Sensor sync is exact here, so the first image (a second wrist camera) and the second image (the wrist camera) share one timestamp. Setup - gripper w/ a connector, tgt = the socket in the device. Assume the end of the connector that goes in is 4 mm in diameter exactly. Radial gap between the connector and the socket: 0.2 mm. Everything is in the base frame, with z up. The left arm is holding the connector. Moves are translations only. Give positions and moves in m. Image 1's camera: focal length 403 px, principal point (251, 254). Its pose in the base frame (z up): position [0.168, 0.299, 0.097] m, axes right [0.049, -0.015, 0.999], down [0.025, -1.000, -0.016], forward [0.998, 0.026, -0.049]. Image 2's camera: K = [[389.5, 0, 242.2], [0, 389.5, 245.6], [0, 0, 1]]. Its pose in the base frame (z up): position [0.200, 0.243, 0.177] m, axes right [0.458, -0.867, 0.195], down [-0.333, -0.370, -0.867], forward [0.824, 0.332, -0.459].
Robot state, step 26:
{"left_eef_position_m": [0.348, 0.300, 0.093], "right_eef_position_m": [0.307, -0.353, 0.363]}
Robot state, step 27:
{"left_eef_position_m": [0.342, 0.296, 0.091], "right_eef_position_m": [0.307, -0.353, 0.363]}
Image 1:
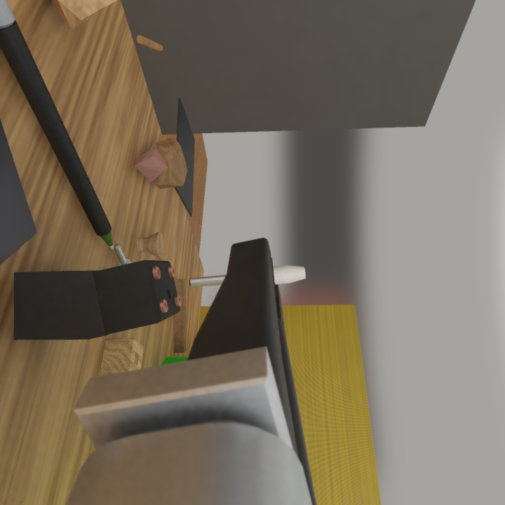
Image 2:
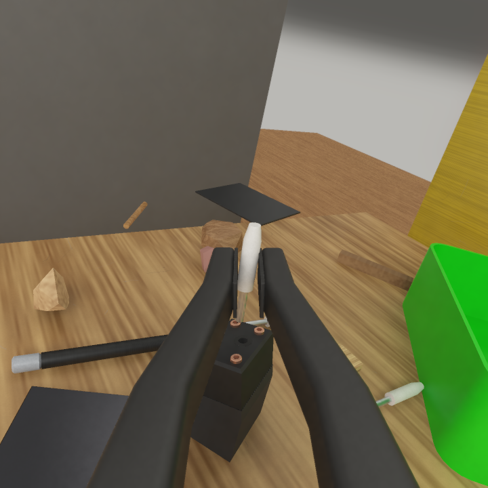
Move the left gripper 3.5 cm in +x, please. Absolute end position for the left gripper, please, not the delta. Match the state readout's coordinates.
[0.377, 0.296, 0.091]
